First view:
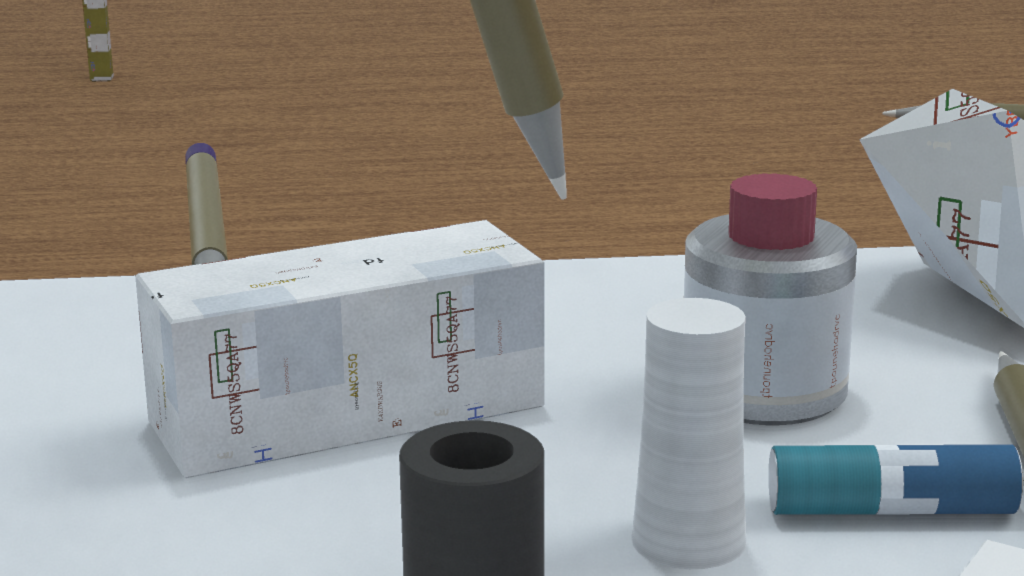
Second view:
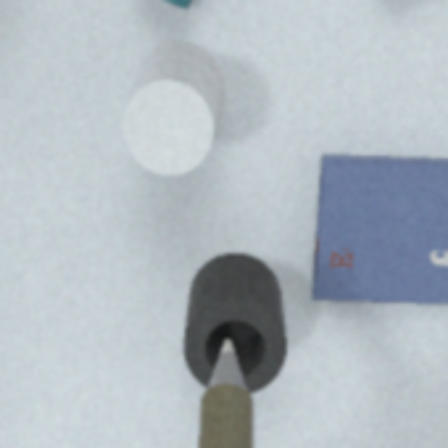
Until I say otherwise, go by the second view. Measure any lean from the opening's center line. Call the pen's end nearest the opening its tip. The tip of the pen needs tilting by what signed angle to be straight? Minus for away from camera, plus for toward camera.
-17.4°
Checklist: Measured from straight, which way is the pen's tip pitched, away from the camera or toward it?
The tip is pitched 17.4° toward the camera.
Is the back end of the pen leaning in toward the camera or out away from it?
away
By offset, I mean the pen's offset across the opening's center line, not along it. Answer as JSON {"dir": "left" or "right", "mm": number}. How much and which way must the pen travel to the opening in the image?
{"dir": "right", "mm": 1.6}
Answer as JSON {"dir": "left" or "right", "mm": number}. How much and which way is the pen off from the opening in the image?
{"dir": "left", "mm": 1.6}
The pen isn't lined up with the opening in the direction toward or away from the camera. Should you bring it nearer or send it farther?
Farther
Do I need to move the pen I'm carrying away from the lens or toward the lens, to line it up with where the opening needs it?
I need to move it away from the lens.
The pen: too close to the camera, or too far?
Too close
